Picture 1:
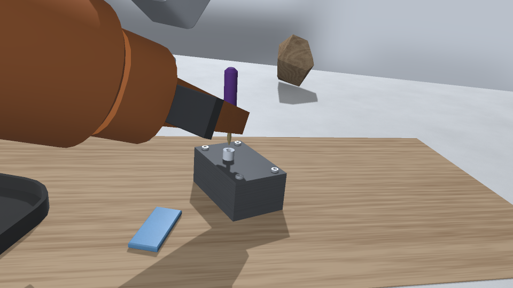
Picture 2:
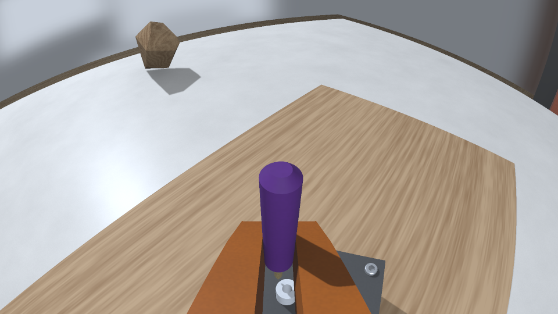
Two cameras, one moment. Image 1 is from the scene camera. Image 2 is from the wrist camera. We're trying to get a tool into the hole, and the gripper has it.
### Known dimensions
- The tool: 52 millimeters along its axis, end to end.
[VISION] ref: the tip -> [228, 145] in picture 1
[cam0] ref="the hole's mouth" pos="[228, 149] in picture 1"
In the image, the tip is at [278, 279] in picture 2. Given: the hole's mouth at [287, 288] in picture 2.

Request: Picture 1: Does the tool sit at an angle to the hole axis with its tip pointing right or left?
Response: Right
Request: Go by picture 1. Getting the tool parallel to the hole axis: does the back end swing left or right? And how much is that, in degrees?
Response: 2° right
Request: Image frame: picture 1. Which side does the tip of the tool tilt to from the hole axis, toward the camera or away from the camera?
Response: Away
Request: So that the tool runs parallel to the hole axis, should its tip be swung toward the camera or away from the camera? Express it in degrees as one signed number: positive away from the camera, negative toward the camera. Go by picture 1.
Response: -3
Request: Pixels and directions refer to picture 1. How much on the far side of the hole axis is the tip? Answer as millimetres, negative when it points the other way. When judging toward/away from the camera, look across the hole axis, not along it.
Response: +4
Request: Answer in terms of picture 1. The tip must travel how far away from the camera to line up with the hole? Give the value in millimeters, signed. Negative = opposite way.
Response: -4
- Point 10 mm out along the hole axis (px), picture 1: [229, 135]
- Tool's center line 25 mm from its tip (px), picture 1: [230, 109]
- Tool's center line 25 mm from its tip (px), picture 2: [279, 242]
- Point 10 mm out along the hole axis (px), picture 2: [287, 275]
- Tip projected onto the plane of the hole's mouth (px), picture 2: [278, 280]
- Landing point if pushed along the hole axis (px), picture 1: [228, 147]
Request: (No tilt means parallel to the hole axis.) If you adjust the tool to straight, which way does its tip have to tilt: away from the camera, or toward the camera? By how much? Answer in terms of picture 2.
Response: Toward the camera, 3 degrees
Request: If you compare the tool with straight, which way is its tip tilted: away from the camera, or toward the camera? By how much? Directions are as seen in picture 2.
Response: Away from the camera, 3 degrees
